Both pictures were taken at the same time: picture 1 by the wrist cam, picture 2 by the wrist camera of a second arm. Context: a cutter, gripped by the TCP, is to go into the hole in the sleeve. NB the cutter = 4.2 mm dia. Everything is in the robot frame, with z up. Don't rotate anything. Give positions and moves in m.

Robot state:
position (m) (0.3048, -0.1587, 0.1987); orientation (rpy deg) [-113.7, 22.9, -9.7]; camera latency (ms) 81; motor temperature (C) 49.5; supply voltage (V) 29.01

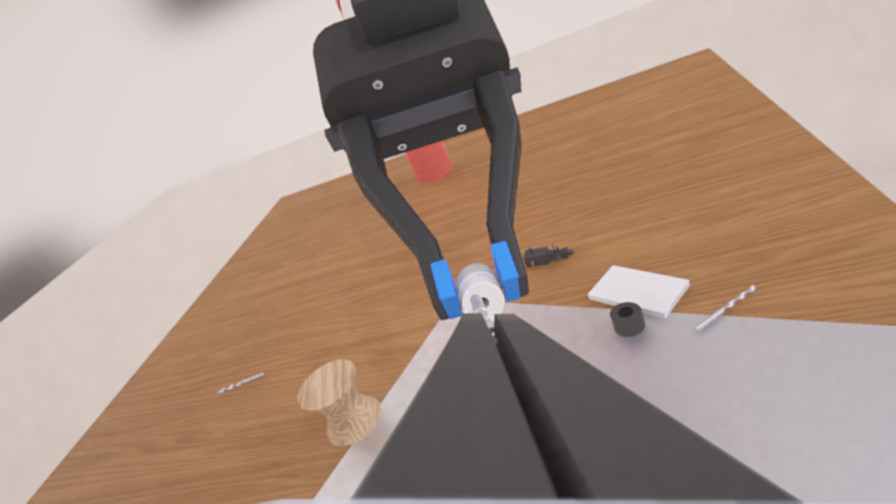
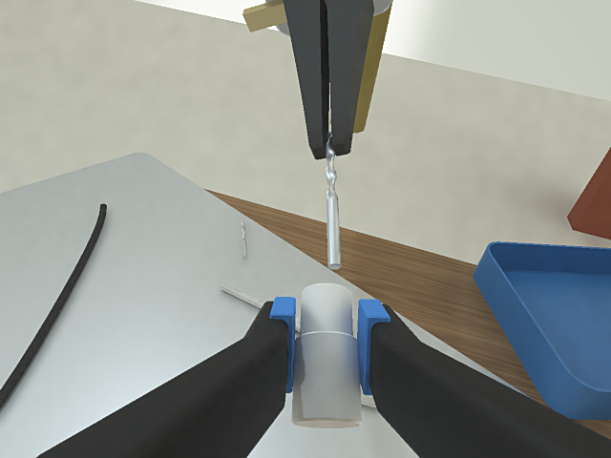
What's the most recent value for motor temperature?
49.5 C
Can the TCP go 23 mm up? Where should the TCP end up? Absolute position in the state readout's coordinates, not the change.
(0.3048, -0.1587, 0.2217)
